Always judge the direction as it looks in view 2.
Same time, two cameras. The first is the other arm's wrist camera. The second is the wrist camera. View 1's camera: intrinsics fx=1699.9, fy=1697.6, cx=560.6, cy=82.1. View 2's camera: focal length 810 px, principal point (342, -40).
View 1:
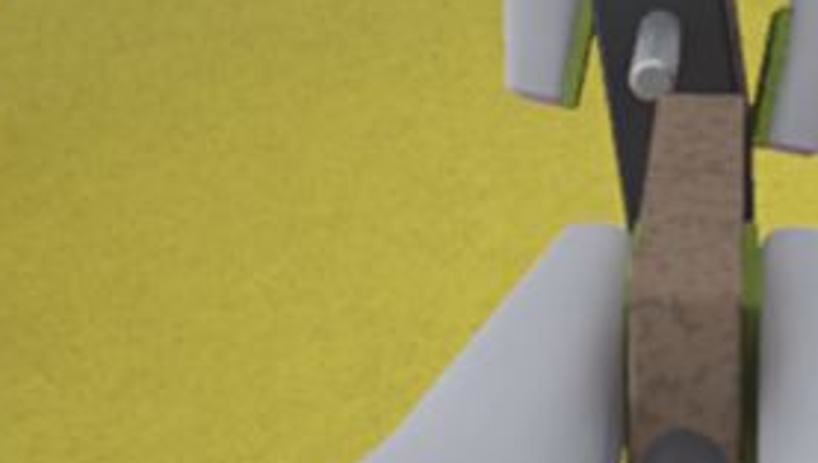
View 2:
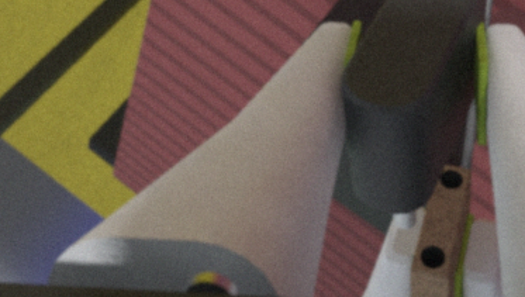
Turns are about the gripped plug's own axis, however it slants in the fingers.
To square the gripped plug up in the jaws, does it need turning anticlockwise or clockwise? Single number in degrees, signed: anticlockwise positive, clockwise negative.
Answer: 19
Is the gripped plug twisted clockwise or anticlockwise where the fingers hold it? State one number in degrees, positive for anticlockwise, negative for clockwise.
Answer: -19
